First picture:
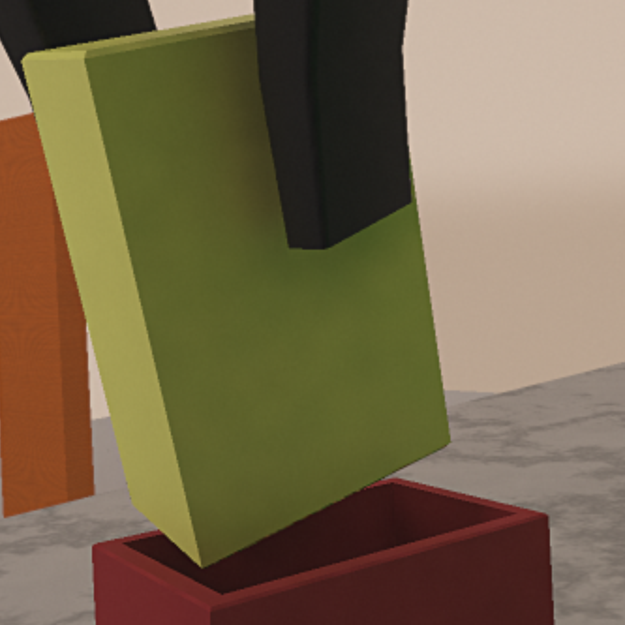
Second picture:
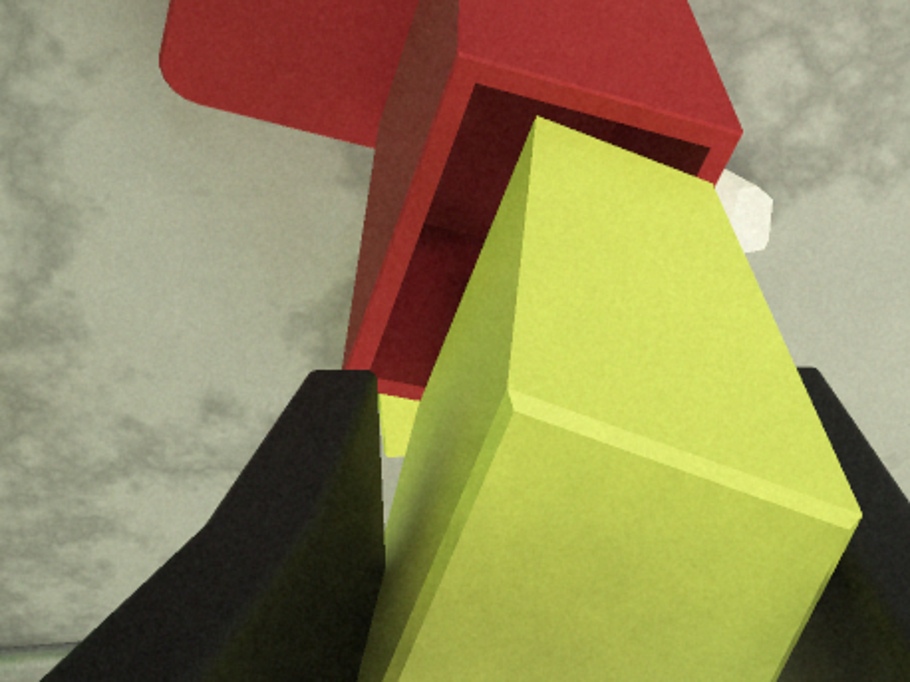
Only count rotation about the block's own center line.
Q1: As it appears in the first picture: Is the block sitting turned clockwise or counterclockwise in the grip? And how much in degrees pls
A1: 21.9° clockwise
